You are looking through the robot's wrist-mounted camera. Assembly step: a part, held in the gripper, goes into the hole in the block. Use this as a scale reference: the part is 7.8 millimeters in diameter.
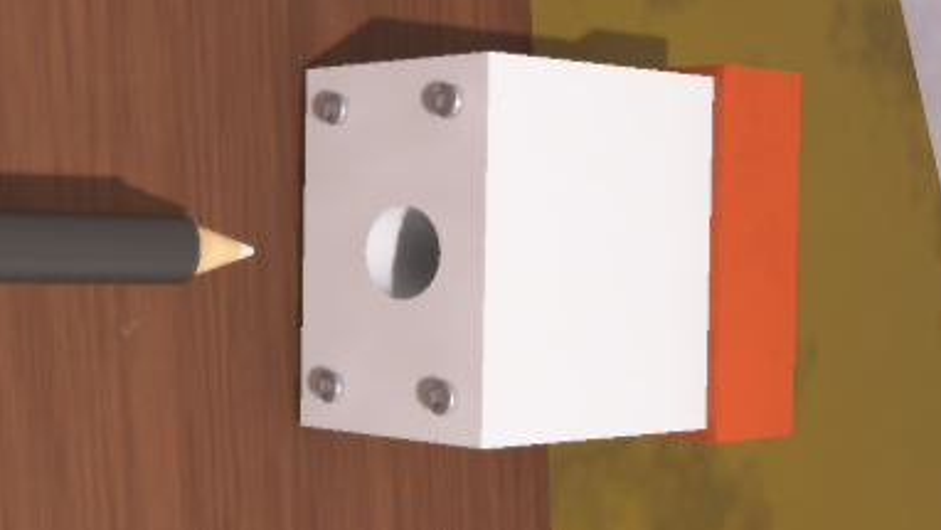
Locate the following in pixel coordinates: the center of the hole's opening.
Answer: x=402, y=252
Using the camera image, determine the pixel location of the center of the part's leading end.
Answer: x=252, y=250
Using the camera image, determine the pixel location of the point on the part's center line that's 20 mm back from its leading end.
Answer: x=109, y=248
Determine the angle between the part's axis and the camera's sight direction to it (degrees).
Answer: 49
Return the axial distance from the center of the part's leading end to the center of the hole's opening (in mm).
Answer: 28.1
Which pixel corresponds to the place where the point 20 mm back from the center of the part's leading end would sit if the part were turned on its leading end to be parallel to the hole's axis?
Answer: x=116, y=249
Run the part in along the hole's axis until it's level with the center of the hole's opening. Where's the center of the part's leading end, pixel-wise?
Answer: x=417, y=252
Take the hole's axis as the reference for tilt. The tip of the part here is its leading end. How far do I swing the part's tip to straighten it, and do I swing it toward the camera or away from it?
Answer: 3°, away from the camera
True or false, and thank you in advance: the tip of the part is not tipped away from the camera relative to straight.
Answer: True
